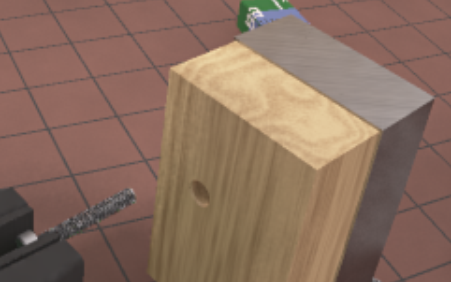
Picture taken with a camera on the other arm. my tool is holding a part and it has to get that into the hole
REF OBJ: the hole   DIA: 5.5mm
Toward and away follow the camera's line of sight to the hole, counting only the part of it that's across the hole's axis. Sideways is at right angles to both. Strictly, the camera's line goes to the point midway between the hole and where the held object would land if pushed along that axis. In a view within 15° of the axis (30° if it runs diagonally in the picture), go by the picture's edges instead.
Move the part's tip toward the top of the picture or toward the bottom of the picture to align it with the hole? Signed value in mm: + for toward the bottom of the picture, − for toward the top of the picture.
6.8
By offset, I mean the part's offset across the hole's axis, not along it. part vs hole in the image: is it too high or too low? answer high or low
high
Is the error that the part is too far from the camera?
Yes
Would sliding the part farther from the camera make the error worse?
Yes
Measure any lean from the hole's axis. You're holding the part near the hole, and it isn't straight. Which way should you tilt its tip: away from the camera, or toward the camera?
away
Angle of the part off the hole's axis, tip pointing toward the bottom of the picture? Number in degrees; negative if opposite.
-2
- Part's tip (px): (132, 194)
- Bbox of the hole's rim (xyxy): [191, 182, 208, 204]
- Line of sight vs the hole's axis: 55°
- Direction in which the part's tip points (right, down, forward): [0.81, -0.38, 0.45]
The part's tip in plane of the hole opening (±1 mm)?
No
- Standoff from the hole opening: 12.7 mm
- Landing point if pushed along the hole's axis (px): (174, 173)
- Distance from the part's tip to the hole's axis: 8.4 mm
